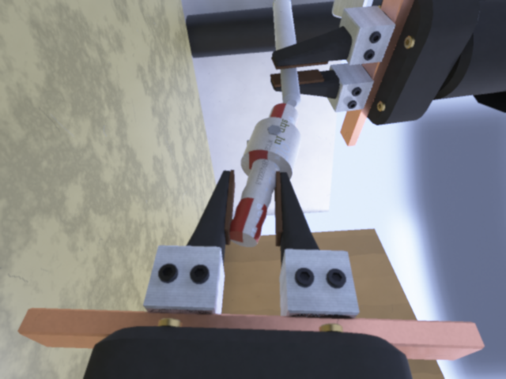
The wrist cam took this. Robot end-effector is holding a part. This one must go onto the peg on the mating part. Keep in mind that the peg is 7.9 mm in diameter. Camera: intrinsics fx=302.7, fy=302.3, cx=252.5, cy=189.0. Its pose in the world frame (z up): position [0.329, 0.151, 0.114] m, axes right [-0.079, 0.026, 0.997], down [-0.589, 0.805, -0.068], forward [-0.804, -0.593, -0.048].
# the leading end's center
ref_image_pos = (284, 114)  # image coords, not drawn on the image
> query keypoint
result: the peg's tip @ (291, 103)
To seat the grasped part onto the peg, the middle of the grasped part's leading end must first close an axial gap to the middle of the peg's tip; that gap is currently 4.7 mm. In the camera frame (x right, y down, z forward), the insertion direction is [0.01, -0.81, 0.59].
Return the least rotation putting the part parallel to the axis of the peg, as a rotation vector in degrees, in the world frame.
[15, 0, 1]
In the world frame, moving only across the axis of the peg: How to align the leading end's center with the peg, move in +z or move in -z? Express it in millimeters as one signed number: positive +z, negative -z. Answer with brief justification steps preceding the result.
Move right ≈ 3.5 mm, along [0.08, 0.04, 1.00]
Move away from the camera ≈ -1.6 mm, along [-1.00, 0.00, 0.08]
z: 3.5 × 1.0 + -1.6 × 0.08 = 3.4 mm
Answer: +3.4
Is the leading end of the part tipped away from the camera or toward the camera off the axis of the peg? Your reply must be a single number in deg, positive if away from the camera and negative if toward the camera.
+3
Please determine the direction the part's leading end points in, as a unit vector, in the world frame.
[-0.02, -0.95, 0.30]
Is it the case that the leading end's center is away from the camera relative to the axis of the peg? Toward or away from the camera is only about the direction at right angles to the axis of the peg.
Yes
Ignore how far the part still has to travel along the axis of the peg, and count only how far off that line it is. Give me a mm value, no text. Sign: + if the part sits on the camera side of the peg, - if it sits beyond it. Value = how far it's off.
-1.6
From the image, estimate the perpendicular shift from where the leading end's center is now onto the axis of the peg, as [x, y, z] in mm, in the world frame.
[1.9, 0.1, 3.4]
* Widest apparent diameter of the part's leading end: 29 px
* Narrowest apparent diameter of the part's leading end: 22 px
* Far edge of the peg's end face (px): (292, 107)
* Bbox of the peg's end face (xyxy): [286, 99, 296, 107]
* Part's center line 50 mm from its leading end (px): (252, 208)
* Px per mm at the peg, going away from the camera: 1.9
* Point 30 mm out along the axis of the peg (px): (297, 154)
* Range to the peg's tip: 13.8 cm
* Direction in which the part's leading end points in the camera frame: [0.28, -0.78, 0.57]
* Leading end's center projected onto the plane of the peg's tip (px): (284, 107)
